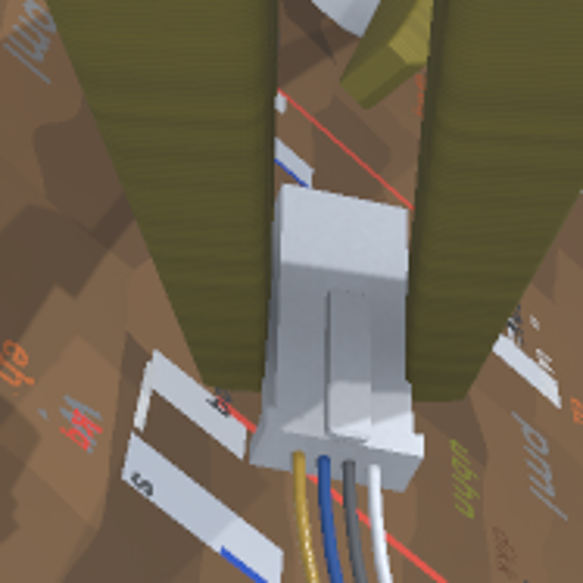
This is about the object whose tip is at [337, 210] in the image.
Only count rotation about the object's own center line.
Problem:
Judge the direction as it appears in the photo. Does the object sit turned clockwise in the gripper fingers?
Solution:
yes
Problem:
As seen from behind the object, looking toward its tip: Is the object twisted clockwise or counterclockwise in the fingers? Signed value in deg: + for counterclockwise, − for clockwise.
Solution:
-14.8
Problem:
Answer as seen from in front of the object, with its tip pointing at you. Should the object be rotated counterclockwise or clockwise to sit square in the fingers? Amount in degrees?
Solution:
clockwise, 14.8°
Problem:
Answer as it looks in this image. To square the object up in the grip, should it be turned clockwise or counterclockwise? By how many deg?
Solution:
counterclockwise, 14.8°
